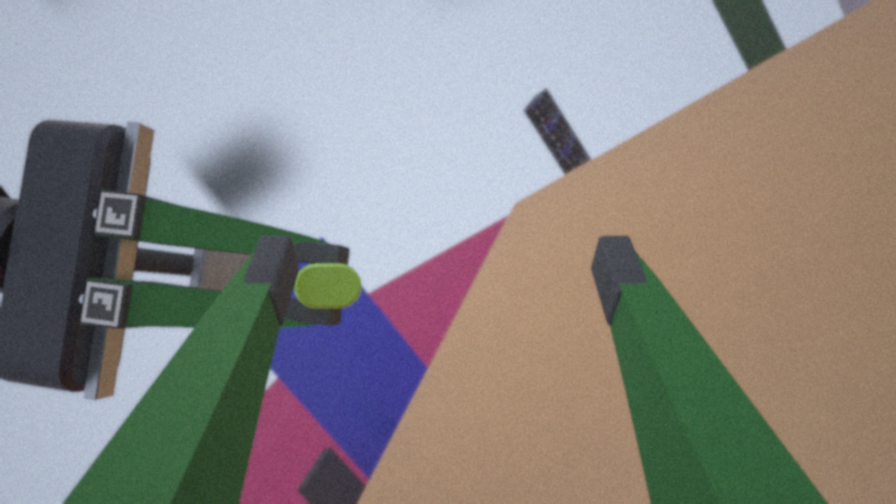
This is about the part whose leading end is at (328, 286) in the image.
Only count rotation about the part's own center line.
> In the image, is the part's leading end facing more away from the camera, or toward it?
toward
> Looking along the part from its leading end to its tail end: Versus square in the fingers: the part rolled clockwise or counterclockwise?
counterclockwise
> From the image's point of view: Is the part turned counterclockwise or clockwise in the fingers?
counterclockwise
